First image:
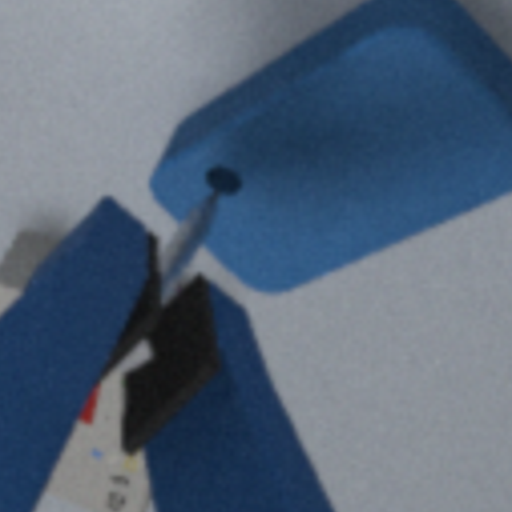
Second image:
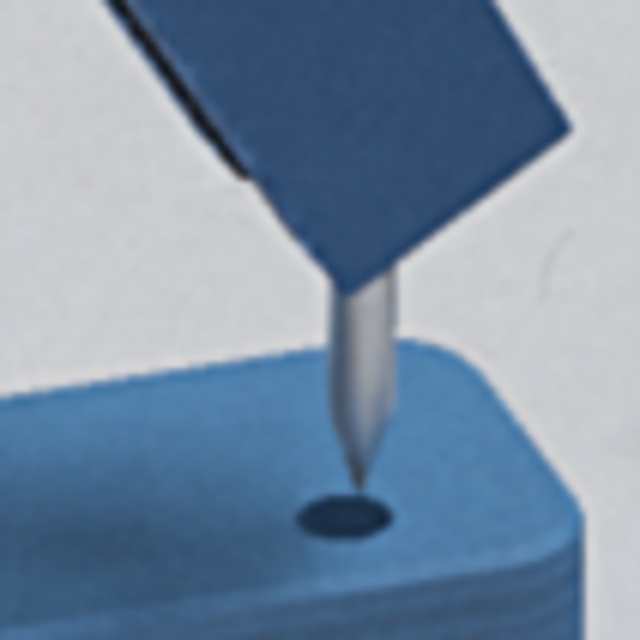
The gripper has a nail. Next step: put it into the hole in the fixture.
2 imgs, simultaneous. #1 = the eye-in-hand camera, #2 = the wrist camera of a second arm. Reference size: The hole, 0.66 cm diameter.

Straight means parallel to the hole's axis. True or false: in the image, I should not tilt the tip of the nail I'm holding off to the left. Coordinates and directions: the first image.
False
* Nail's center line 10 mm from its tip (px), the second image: (360,365)
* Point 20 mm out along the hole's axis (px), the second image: (335,249)

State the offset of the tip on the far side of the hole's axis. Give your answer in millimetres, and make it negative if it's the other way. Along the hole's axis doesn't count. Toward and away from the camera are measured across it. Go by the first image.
+1
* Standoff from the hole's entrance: 2 mm
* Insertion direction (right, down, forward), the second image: [0.10, 0.90, 0.43]
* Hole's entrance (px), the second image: (344,517)
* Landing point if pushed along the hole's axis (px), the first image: (221,185)
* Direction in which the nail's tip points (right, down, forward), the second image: [0.07, 0.84, 0.54]
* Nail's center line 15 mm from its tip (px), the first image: (185,244)
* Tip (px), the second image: (358,488)
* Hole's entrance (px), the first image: (223,180)
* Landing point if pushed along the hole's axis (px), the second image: (359,511)

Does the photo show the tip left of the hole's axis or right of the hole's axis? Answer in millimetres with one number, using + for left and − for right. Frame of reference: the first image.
0

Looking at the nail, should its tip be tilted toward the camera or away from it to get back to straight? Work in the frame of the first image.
toward
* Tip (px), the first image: (218,192)

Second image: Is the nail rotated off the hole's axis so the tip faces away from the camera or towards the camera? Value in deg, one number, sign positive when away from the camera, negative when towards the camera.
+7
